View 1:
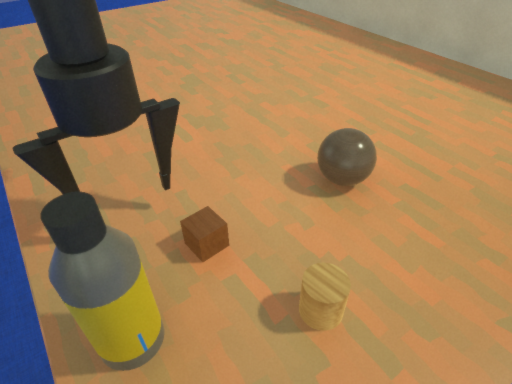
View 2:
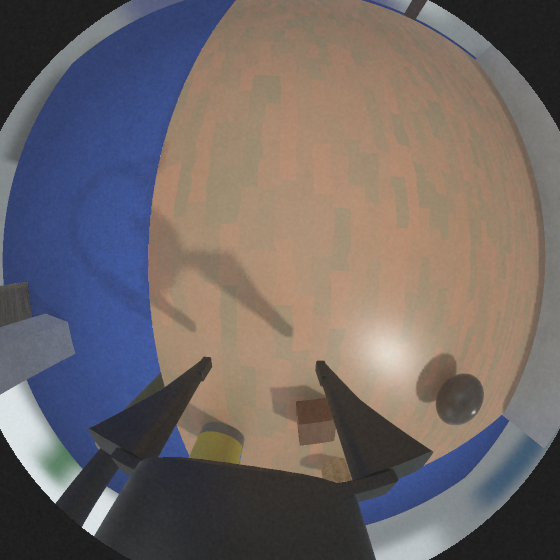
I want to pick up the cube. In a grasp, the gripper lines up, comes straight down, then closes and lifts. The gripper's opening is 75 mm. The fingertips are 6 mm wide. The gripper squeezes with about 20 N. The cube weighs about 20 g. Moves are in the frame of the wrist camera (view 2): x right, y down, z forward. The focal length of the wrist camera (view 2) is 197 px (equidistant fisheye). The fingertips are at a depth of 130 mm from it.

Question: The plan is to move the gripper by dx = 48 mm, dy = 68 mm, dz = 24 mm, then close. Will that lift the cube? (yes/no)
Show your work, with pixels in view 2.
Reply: Open fingertips: (278, 417) and (354, 411)
Their height above the table: 11 mm
Way in: clear.
The fingers overlap it by 21 mm from their tips.
Width at the pads: 32 mm
Once gripped, the pads press on it head-on.
Weight: about 20 g
Center of mass: (314, 421), 4 mm horizontally from the middle of where it's gripped
The pads can hold that.
Answer: yes

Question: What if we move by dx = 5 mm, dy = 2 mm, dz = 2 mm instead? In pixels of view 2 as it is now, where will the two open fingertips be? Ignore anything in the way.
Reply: (219, 363) and (321, 366)

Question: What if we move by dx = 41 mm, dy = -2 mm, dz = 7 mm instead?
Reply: (267, 358) and (364, 355)

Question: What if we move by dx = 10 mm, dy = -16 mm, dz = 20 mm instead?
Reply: (229, 335) and (323, 336)

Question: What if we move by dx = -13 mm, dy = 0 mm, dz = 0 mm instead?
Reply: (196, 360) and (297, 366)

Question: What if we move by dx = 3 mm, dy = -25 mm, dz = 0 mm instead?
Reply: (212, 329) and (320, 332)

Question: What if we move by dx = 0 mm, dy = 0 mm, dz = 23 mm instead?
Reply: (220, 351) and (310, 354)

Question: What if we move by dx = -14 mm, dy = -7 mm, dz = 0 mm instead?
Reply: (193, 352) and (295, 358)
